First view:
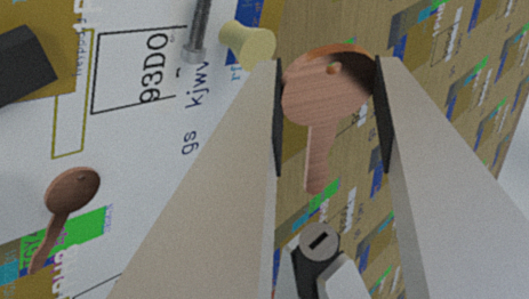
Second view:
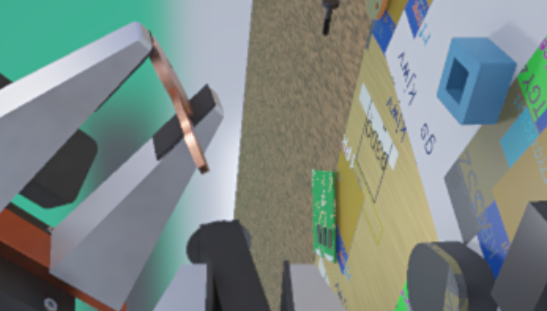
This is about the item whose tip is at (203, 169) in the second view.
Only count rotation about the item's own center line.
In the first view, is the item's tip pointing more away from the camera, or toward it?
away
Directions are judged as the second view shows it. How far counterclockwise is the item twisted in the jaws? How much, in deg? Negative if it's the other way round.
-18
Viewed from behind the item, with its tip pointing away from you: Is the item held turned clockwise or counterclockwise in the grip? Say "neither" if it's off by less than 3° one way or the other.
counterclockwise
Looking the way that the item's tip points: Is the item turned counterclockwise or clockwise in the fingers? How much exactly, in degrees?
counterclockwise, 18°
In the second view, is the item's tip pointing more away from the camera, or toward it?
toward
